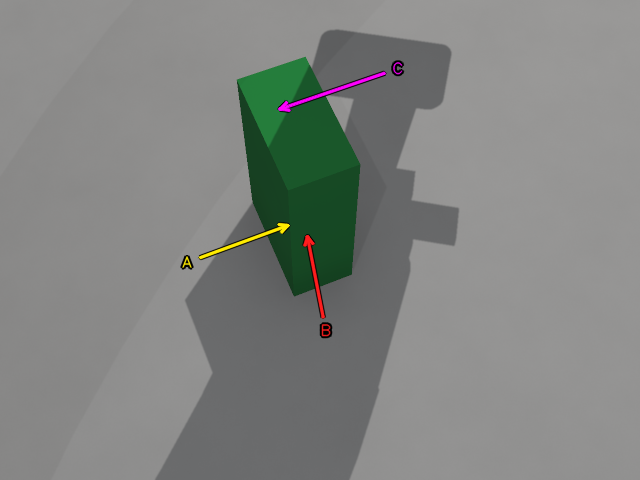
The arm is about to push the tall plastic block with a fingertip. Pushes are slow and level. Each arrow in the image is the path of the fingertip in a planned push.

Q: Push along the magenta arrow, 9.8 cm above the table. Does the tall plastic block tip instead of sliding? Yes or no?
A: Yes

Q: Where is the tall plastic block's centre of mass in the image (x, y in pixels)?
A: (299, 185)
